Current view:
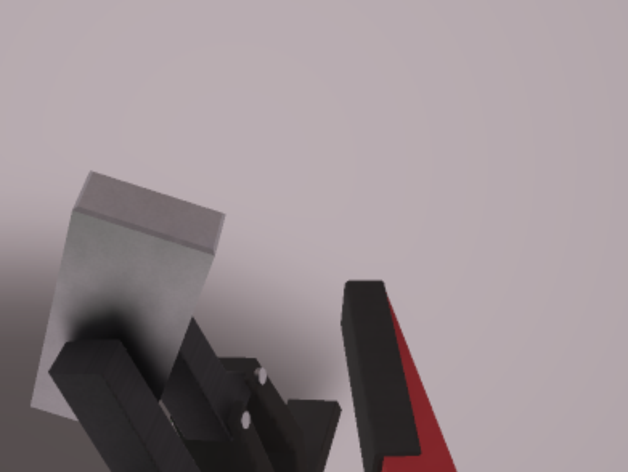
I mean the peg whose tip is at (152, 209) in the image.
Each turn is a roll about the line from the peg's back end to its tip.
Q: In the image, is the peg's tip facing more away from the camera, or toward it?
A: toward
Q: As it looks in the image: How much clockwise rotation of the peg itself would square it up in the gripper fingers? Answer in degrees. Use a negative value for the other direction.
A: 8
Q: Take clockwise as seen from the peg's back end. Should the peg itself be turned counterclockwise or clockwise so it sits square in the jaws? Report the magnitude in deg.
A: 8 degrees counterclockwise
